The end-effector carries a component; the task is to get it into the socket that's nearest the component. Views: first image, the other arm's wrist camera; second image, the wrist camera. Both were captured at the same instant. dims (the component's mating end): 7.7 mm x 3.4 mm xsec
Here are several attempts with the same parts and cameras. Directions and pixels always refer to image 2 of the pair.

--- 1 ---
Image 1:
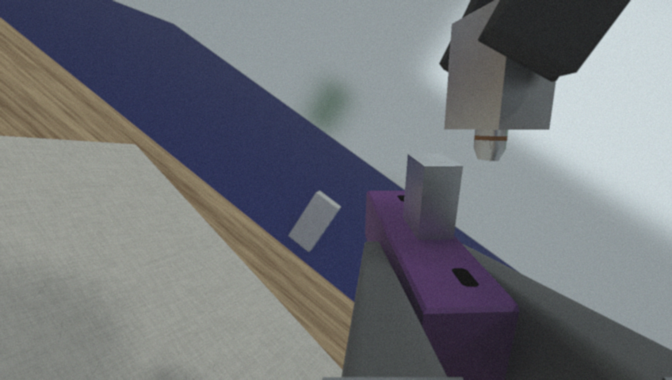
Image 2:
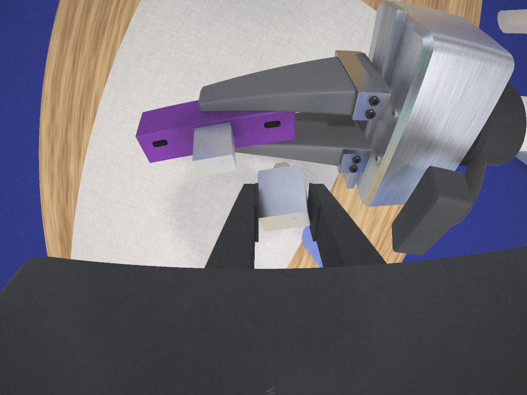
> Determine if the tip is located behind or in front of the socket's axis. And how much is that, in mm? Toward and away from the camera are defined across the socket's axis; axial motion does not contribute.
1.3 mm in front

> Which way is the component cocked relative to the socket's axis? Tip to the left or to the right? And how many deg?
6° right

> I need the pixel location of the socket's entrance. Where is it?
[272, 124]

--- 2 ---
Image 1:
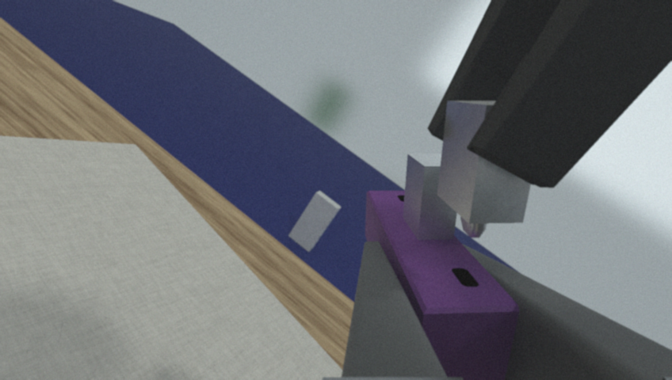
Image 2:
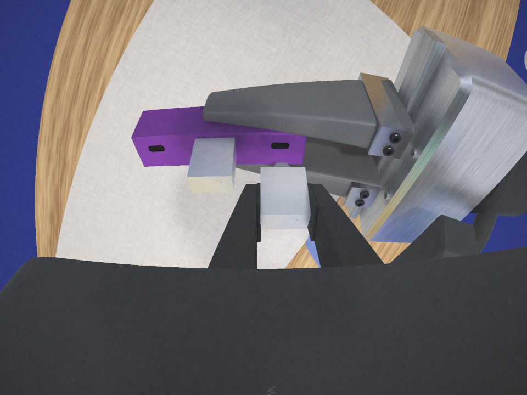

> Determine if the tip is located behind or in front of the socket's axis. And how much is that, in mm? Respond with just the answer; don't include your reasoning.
0.0 mm

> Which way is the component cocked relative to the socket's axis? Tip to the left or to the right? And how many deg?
0°

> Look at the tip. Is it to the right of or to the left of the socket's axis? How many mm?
0.0 mm

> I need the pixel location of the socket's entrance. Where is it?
[280, 145]

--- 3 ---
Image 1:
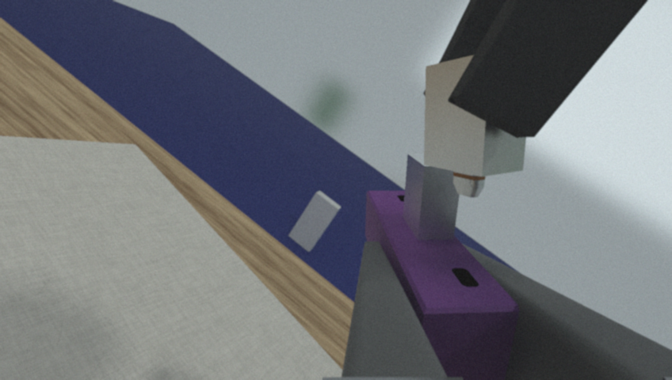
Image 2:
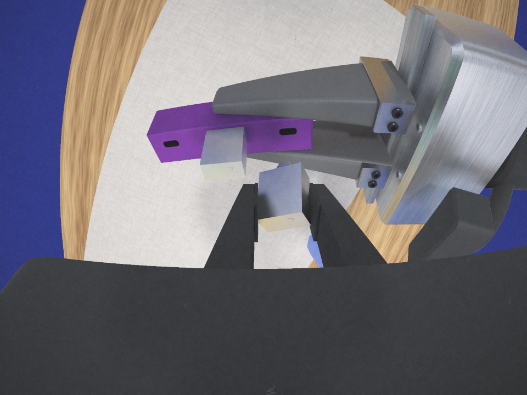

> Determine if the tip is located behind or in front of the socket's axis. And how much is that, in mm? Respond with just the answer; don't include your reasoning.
0.7 mm behind

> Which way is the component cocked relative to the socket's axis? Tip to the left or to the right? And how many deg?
4° right

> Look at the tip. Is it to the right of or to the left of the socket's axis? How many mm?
2.8 mm left

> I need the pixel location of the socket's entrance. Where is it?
[288, 131]

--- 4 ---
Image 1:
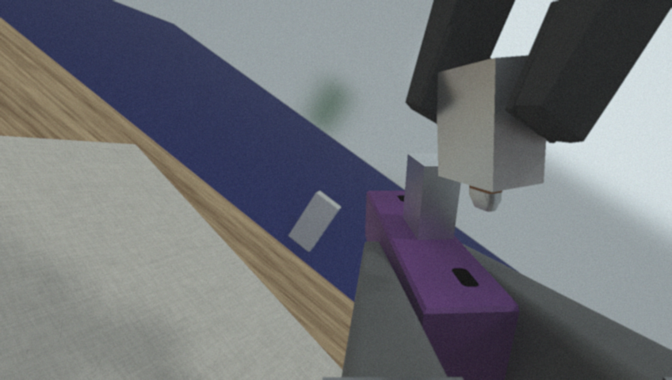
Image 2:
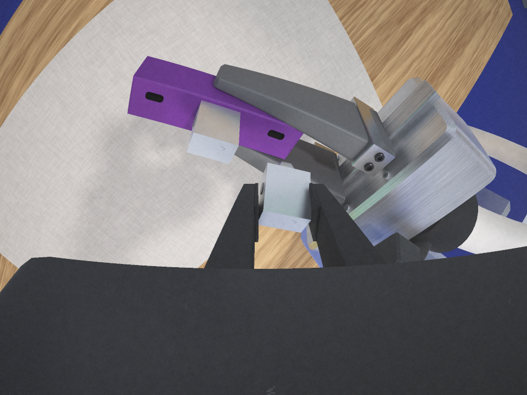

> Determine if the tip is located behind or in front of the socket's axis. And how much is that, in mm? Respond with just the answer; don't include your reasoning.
1.3 mm behind

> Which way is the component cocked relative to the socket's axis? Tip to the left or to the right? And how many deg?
7° right

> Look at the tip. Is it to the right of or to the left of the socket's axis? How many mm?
3.0 mm right

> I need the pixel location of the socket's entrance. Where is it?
[276, 134]

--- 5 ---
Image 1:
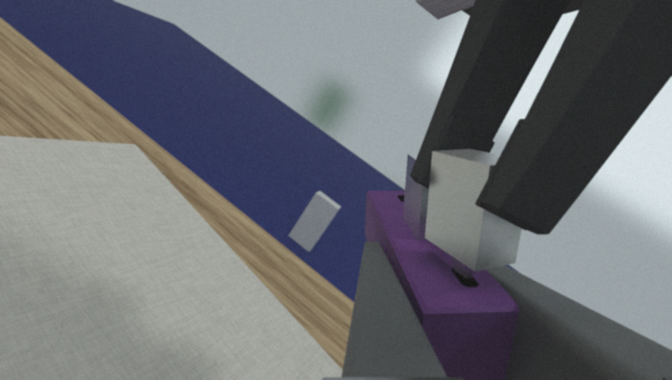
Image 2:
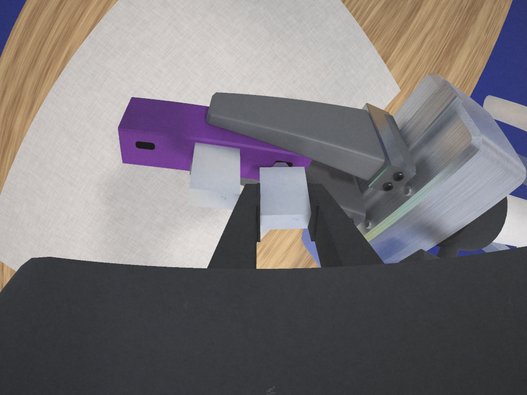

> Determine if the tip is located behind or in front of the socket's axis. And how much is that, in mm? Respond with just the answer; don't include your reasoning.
0.8 mm in front

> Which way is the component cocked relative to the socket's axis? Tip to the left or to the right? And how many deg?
2° right

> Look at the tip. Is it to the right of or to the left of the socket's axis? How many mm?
1.2 mm left

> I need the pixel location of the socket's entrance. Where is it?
[283, 164]
